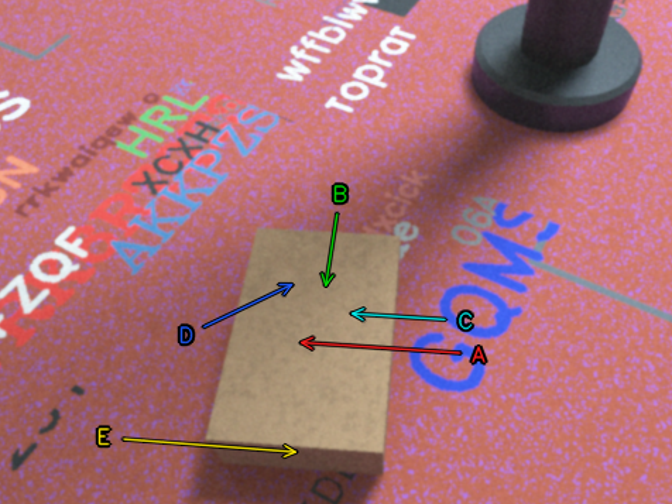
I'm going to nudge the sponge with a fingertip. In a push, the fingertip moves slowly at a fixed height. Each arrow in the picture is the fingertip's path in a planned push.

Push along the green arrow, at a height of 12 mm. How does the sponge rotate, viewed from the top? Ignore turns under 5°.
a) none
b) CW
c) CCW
a
